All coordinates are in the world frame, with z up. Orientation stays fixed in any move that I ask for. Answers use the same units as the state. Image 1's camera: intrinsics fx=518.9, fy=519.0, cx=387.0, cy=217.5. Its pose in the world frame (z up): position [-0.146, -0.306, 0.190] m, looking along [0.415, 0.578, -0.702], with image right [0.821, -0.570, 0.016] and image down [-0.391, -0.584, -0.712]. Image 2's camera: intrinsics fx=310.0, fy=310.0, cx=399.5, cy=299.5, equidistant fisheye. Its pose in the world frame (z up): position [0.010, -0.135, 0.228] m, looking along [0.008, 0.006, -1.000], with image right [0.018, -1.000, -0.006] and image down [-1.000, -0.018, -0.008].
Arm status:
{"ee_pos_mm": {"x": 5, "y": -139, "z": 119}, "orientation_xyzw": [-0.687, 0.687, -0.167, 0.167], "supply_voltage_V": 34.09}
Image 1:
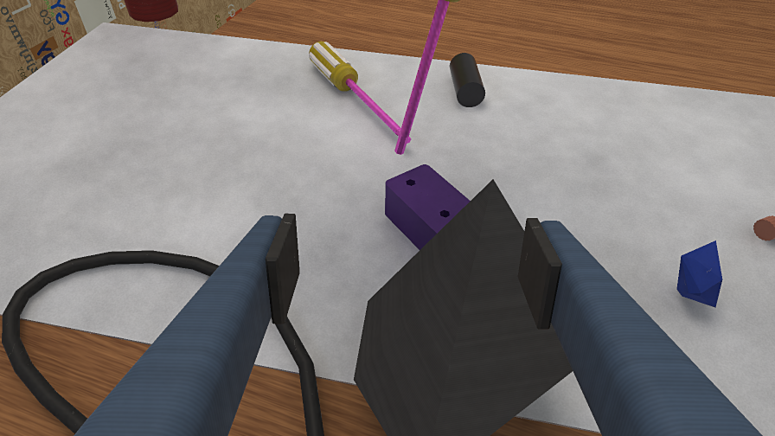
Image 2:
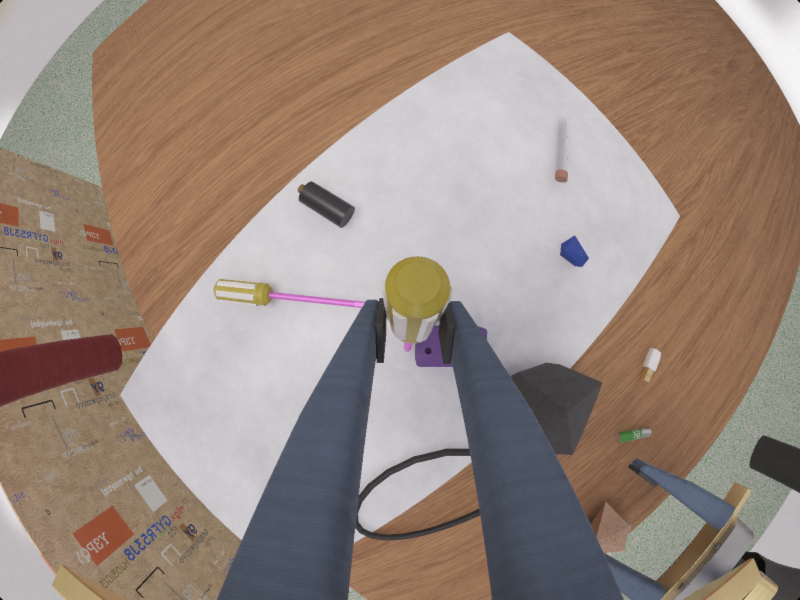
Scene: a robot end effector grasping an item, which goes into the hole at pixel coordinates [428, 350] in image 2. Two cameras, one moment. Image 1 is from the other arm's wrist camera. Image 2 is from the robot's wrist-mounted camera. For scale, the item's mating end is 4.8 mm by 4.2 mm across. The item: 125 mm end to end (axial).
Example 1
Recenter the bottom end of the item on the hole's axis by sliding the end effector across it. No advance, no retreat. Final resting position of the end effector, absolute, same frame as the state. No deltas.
{"x": 2, "y": -153, "z": 119}

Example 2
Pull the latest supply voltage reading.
34.09 V
